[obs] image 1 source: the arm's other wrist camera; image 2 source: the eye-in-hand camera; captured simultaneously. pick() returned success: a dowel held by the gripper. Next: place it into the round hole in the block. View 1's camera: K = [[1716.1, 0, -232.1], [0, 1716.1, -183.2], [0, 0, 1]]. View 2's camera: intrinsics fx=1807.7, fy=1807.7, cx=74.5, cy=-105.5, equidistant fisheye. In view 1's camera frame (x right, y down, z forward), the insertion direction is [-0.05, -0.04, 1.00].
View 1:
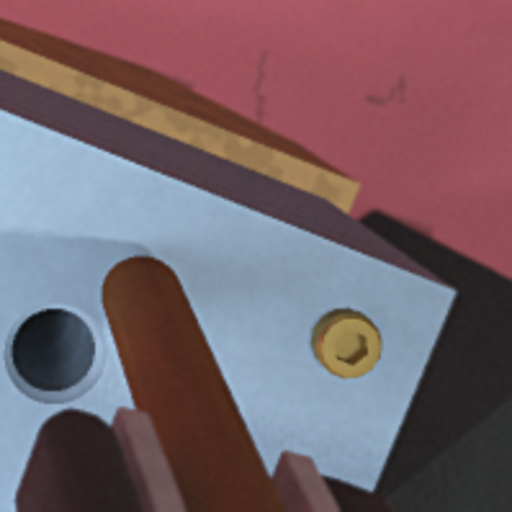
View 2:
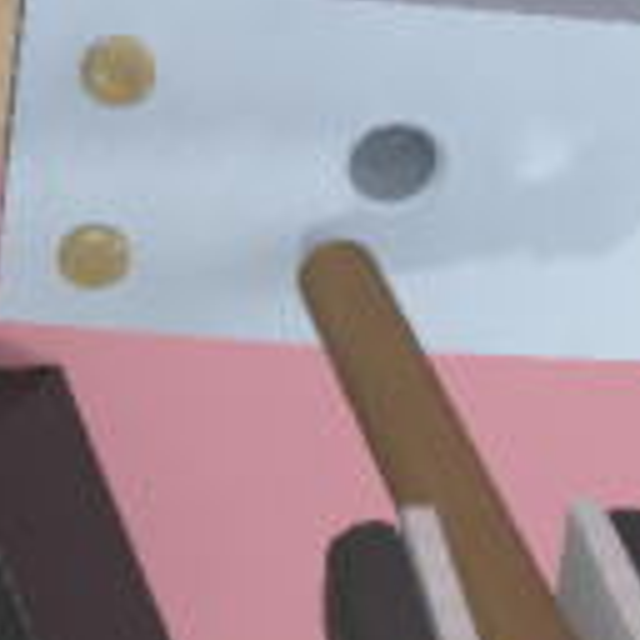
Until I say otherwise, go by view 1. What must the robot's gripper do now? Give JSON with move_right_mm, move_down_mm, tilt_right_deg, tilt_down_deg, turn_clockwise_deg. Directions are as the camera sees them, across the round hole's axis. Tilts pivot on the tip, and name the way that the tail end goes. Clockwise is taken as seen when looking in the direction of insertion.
{"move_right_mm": -4.7, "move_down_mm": 4.4, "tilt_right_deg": 8, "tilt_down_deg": -1, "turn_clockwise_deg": 0}
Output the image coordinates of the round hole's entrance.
(55, 353)
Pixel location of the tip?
(141, 293)
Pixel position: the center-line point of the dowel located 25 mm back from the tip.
(211, 475)
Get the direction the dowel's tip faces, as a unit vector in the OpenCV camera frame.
[0.09, -0.06, 0.99]
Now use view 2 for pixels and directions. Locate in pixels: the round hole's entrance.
(393, 170)
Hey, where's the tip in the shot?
(335, 272)
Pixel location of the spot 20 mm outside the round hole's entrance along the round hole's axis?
(455, 381)
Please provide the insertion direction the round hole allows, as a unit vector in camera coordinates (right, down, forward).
[0.00, -0.38, 0.92]
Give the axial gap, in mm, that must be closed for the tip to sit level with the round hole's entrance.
2.3 mm
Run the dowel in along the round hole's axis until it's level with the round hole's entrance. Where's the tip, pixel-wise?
(330, 250)
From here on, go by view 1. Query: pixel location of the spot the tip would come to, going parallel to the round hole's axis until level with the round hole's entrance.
(131, 281)
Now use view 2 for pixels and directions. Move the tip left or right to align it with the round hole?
Right
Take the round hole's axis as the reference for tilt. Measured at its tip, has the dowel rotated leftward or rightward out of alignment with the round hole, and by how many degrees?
Leftward, 8°
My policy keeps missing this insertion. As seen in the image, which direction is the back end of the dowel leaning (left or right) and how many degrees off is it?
Right, 8 degrees
